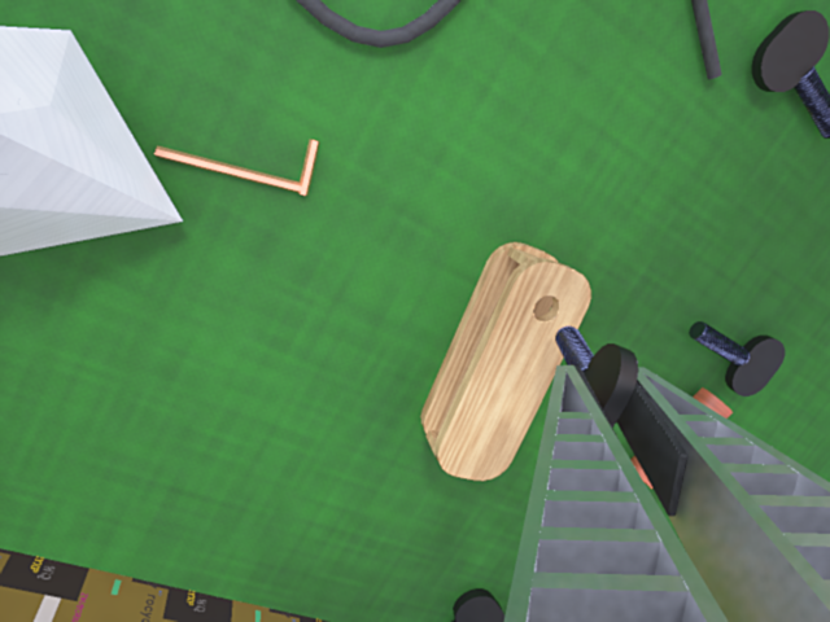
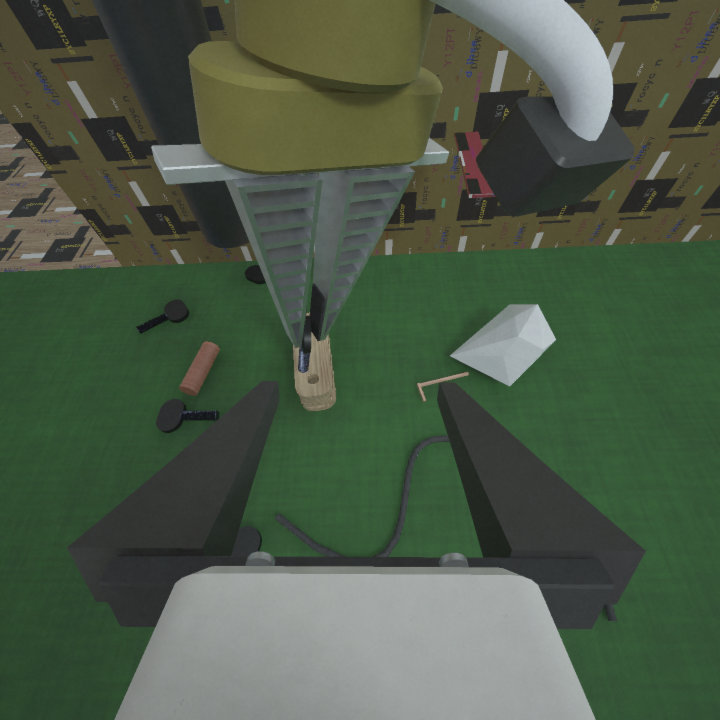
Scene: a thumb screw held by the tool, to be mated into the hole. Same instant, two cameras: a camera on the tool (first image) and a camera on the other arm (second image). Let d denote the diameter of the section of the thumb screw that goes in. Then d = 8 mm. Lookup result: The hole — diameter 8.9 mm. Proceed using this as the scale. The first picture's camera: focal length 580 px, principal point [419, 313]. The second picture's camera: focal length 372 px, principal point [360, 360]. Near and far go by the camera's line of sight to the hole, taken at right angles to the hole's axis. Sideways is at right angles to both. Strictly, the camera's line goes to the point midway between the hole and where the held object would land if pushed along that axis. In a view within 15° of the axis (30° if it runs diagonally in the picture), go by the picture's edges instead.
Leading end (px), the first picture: [567, 336]
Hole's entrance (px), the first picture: [546, 309]
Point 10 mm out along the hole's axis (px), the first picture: [561, 320]
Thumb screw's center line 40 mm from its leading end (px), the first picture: [601, 400]
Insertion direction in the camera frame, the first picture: [-0.24, -0.36, 0.90]
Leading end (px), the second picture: [303, 369]
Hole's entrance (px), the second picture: [312, 378]
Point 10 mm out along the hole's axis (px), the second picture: [310, 372]
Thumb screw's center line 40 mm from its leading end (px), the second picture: [306, 331]
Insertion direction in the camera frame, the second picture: [0.06, 0.55, 0.84]
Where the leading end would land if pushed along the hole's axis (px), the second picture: [305, 374]
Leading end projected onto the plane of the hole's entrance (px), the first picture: [555, 326]
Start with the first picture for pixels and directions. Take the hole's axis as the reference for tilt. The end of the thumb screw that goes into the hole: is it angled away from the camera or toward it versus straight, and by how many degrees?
Away from the camera, 11.8°
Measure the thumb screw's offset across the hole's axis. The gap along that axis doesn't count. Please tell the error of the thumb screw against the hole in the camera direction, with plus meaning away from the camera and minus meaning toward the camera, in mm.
+7 mm
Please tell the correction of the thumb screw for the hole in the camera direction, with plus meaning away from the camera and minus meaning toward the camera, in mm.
-7 mm
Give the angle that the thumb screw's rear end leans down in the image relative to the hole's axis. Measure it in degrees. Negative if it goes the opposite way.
9.2
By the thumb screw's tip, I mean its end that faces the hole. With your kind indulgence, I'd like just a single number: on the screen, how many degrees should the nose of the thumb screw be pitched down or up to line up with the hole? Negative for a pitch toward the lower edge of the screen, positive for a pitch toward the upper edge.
-9.2°
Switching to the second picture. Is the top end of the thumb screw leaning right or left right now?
Right
